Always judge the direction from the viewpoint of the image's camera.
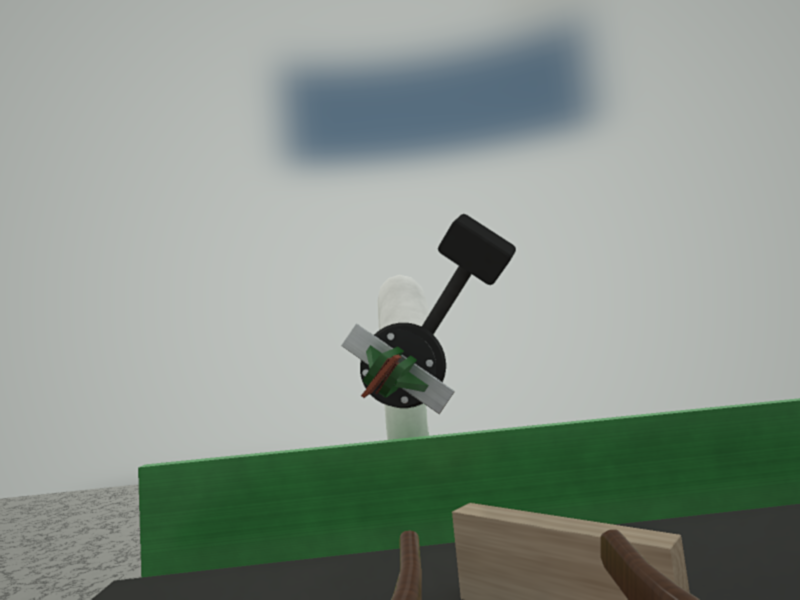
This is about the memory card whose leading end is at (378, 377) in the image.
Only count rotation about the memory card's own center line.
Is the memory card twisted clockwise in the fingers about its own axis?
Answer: yes
